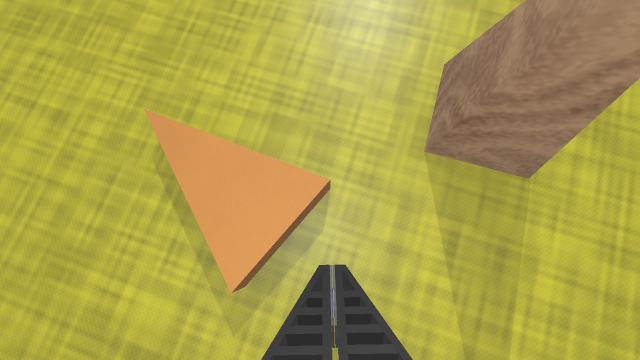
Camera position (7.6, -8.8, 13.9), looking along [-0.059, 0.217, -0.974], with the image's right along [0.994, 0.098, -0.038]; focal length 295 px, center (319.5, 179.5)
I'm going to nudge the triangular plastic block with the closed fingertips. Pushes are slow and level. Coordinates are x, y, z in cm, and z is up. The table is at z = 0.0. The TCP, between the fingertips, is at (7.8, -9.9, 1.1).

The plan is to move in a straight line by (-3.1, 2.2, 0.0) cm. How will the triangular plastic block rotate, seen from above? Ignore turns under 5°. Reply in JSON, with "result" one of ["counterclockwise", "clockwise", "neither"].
{"result": "neither"}
